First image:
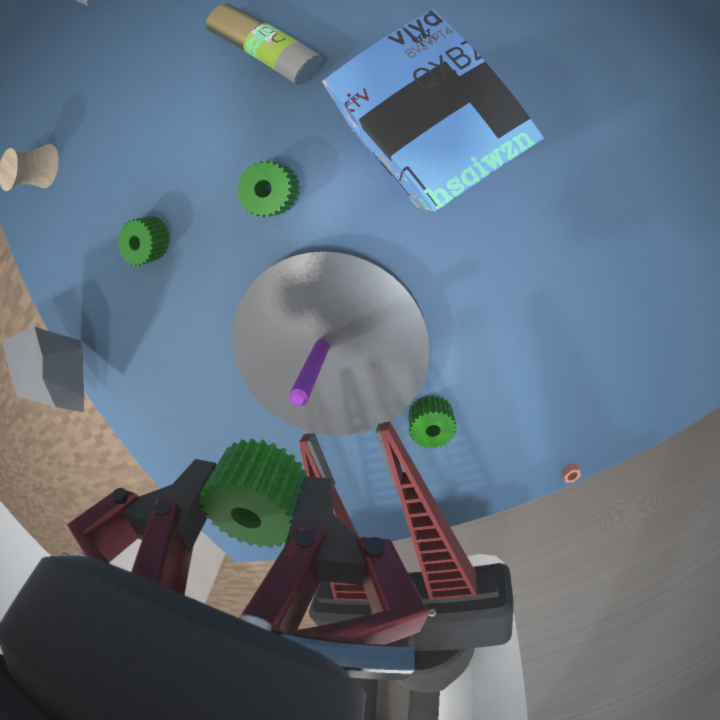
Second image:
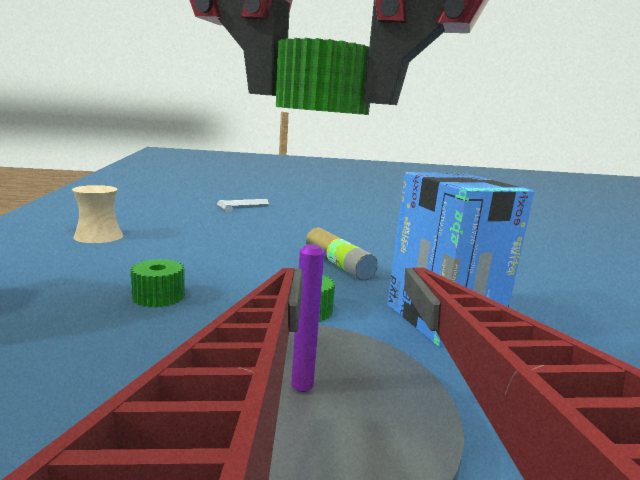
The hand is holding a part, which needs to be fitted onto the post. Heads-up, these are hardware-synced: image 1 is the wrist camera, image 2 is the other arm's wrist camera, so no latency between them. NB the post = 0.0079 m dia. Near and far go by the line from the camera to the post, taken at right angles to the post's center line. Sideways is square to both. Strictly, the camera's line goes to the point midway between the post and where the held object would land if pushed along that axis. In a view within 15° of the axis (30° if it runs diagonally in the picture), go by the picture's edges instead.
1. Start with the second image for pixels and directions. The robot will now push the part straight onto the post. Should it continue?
Yes. It's lined up and straight, so push it straight on.
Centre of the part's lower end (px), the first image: (264, 474)
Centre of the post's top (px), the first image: (297, 399)
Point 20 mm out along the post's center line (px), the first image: (283, 431)
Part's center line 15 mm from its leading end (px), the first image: (248, 512)
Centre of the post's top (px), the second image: (312, 246)
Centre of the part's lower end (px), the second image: (322, 111)
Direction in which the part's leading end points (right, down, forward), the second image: [-0.08, 0.95, 0.30]
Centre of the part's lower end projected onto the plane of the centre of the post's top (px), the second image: (312, 246)
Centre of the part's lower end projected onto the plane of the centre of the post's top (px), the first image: (297, 400)
